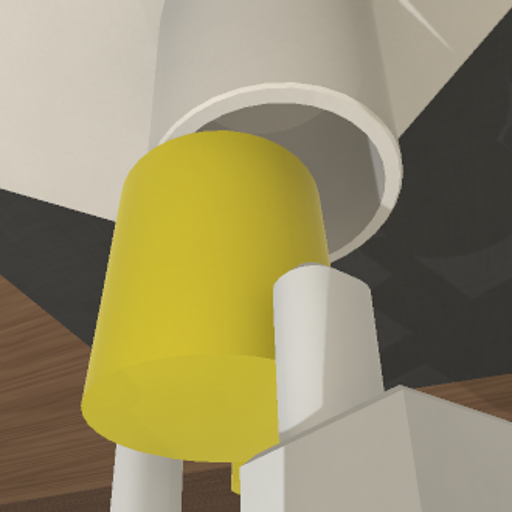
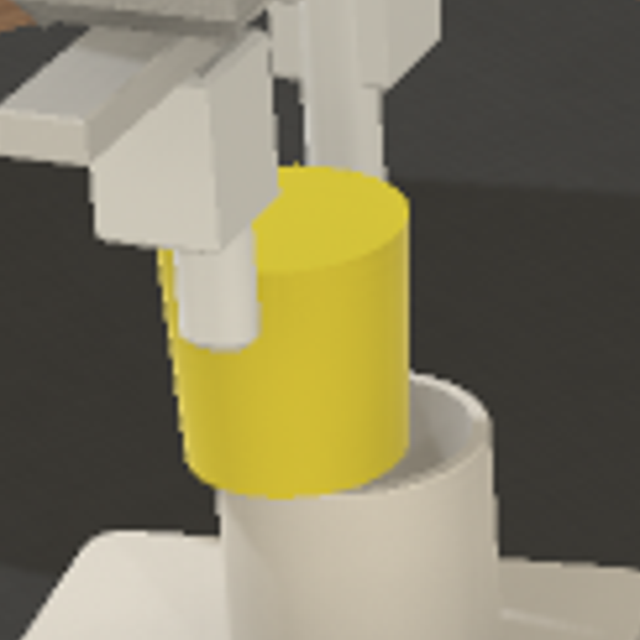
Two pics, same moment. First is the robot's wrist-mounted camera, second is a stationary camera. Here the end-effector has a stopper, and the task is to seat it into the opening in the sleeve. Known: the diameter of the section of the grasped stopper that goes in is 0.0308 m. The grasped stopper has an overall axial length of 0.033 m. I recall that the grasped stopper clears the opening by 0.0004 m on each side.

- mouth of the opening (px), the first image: [271, 200]
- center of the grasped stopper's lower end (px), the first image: [219, 213]
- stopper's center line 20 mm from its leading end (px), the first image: [218, 329]
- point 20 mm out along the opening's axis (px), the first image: [276, 317]
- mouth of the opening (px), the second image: [352, 430]
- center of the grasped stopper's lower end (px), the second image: [297, 445]
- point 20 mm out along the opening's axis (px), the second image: [343, 294]
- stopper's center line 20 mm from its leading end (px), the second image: [287, 308]
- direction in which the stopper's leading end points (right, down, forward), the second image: [0.03, 0.92, 0.38]
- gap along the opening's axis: 0 mm
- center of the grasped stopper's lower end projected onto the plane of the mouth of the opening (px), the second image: [297, 446]
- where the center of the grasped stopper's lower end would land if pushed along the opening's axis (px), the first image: [219, 213]
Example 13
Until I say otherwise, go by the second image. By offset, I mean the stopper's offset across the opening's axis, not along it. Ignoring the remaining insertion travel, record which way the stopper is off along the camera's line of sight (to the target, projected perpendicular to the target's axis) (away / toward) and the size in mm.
Toward, 3 mm
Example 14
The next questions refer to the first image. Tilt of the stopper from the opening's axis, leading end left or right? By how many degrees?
0°
